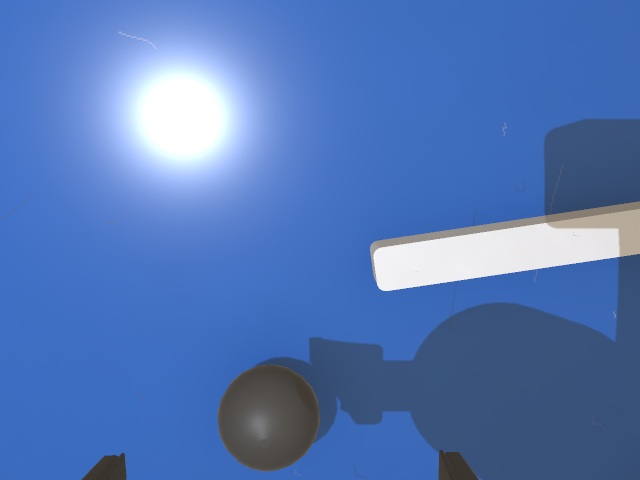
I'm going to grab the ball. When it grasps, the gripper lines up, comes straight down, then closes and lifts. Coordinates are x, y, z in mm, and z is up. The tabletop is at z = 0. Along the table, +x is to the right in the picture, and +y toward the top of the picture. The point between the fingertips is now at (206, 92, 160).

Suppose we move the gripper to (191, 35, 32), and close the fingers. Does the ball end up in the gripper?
Yes

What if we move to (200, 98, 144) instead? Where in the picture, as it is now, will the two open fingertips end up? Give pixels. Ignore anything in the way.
(120, 420) and (403, 417)

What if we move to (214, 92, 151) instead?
(166, 454) and (460, 451)
